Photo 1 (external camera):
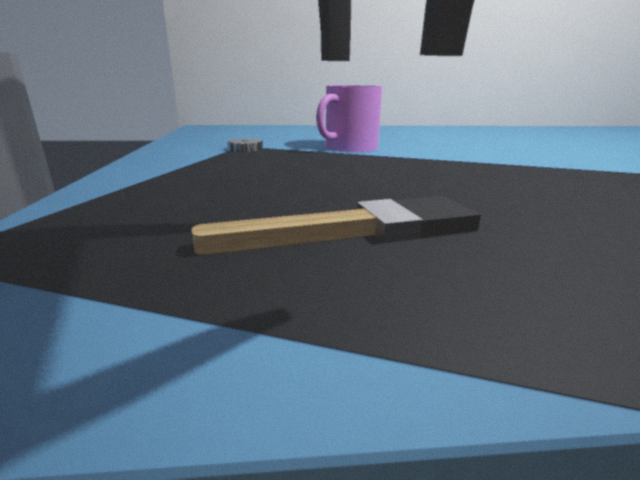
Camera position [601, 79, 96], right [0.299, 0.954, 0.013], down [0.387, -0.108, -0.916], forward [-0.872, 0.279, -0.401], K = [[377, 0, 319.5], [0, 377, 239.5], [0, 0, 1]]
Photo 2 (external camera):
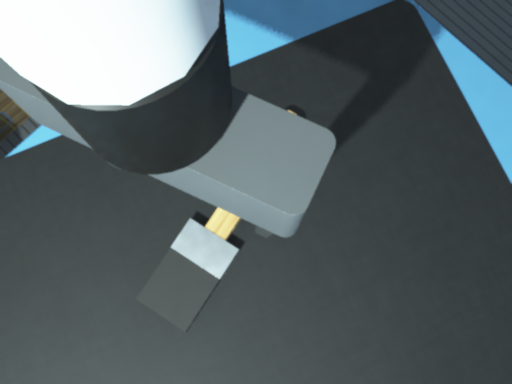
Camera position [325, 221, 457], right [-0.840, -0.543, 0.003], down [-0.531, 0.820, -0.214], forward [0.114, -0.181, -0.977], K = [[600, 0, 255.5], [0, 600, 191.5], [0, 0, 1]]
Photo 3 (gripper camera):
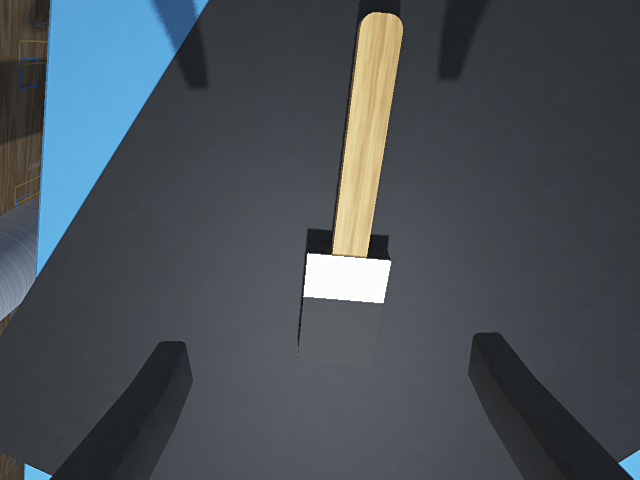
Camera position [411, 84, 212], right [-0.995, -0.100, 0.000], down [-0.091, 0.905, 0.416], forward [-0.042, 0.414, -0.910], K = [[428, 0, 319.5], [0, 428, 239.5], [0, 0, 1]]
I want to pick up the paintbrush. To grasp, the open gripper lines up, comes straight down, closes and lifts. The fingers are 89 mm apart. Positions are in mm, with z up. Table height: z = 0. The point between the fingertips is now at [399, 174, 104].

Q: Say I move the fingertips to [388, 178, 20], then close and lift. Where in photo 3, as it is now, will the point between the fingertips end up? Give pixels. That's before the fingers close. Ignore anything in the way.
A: [347, 255]

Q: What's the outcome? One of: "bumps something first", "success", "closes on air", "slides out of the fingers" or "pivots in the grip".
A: closes on air
